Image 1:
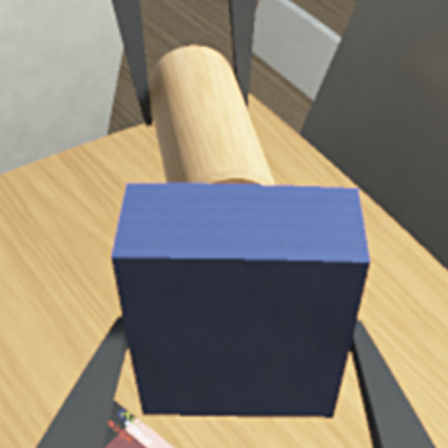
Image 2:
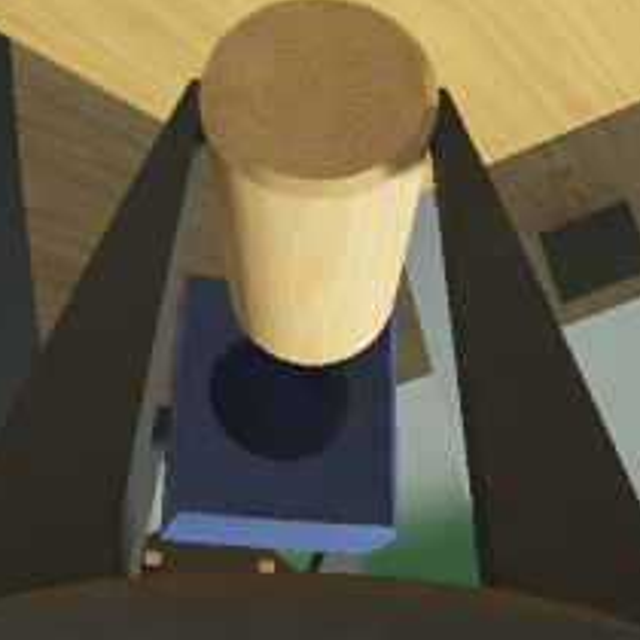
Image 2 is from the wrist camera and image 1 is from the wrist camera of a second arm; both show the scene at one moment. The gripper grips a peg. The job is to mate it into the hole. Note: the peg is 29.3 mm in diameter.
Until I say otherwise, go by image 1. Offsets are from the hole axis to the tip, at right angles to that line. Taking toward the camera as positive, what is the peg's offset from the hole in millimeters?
-9.2 mm

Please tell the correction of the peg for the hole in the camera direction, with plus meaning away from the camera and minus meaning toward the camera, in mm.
-9.2 mm

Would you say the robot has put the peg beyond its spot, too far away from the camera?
Yes

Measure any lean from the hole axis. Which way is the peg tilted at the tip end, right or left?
Right

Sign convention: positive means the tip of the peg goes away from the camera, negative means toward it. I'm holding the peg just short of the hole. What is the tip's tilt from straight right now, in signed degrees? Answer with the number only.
3

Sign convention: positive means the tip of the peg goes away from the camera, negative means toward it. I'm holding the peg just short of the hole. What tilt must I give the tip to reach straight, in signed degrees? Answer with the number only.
-3

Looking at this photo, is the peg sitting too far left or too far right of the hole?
It's sitting too far left.

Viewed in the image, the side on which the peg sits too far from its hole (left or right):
Left

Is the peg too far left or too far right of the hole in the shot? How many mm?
Left, 1.2 mm
